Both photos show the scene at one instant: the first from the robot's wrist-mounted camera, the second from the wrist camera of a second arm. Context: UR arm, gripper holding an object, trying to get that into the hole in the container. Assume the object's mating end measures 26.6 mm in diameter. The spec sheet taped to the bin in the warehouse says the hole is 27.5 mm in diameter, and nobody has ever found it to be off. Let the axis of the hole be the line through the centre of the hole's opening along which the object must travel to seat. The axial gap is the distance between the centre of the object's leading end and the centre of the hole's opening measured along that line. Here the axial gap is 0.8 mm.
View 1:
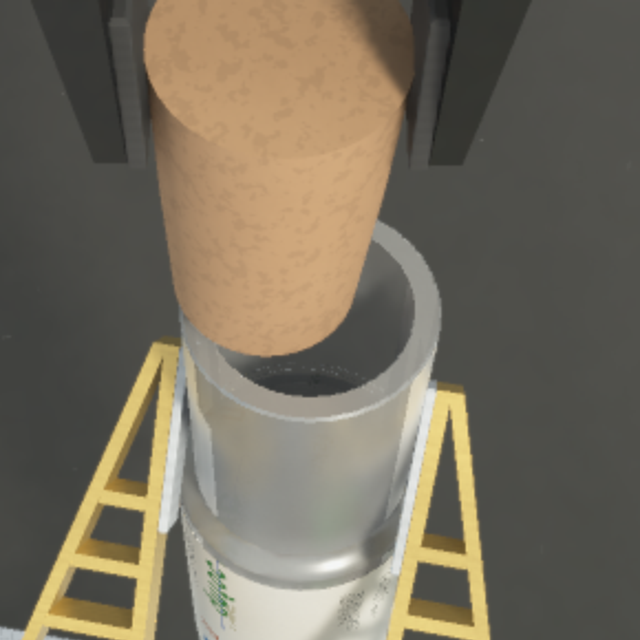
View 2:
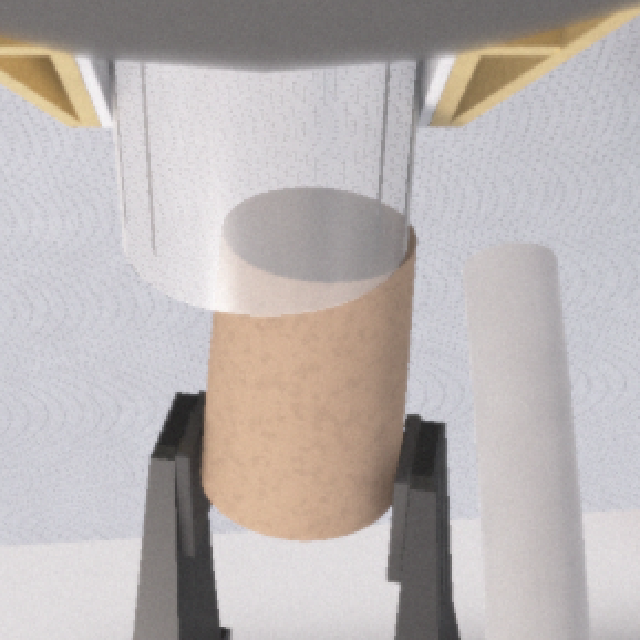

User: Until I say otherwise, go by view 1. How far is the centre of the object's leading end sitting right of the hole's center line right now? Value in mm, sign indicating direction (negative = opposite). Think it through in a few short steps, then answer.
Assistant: Leading end at [264, 277], hole at [310, 307]
Gap along the axis ≈ 0.8 mm
Pushed straight in, it lands at [264, 280]
Its miss has a component of 46.1 px left
Scale that way ≈ 7.58 px/mm
Offset = 46.1 / 7.58 = 6.1 mm
So: -6.1
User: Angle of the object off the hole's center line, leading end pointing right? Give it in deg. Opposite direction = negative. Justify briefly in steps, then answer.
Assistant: Leading end at [264, 277]
30 mm back along its center line: [276, 108]
If it were straight, that would be at [264, 101]
The difference has a component of 11.7 px right
At about 9.14 px/mm, that's 11.7 / 9.14 = 1.3 mm
Its tail end leans asin(1.3 / 30) = 2° that way, so its leading end points left
So: -2
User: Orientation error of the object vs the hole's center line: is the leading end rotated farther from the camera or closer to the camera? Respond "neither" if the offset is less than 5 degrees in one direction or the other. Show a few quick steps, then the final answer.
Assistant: If it were straight, the object would be seen about 38° from end-on
It's seen about 36° from end-on
Its tail end leans 38 - 36 = 2° closer to the camera, so its leading end points farther from the camera
So: neither
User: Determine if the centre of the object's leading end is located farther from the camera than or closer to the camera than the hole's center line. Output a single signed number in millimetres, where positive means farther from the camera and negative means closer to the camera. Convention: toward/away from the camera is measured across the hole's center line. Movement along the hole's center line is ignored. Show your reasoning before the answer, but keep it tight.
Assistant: View 1: leading end at [264, 277], hole at [310, 307]
View 2: leading end at [319, 232], hole at [265, 239]
Let g be the gap along the axis, d the offset away from view 1's camera, and s the offset to the right in view 1
s ≈ -6.1 mm
In view 1 it looks 3.6 mm out along the axis: 0.6 g + 0.8 d + 0.02 s = 3.6
In view 2 it looks -0.8 mm out along the axis: 0.87 g - 0.49 d - 0.09 s = -0.8
Solving: g = 0.8 mm, d = 4.1 mm
So: 4.1
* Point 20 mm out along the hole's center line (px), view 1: [316, 200]
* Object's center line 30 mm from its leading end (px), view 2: [303, 428]
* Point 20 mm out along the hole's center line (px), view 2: [265, 374]
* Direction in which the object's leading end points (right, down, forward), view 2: [0.05, -0.75, -0.66]
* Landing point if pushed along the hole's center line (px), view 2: [319, 226]
